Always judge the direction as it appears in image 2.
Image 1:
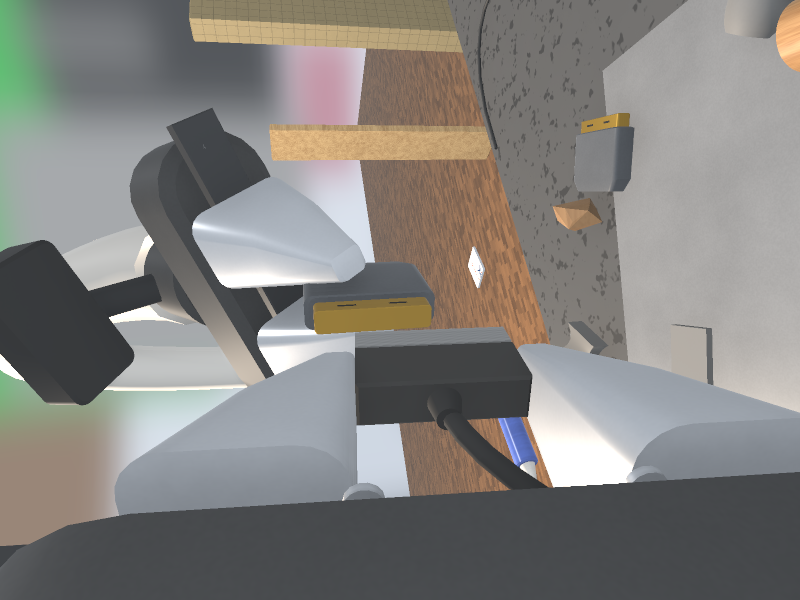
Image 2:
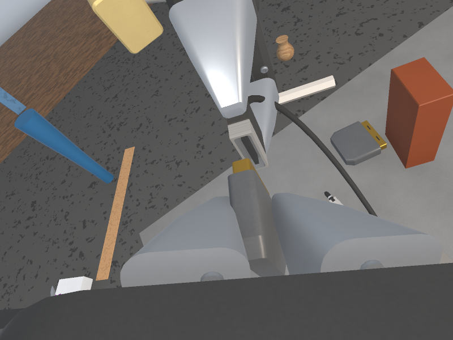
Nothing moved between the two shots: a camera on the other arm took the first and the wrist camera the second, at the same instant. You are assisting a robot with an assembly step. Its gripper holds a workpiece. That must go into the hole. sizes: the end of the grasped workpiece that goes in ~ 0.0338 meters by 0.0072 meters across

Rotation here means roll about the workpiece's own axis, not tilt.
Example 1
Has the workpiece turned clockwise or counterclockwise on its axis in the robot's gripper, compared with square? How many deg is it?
22 deg counterclockwise

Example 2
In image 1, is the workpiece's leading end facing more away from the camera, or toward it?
toward

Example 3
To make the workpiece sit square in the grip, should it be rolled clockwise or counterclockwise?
clockwise
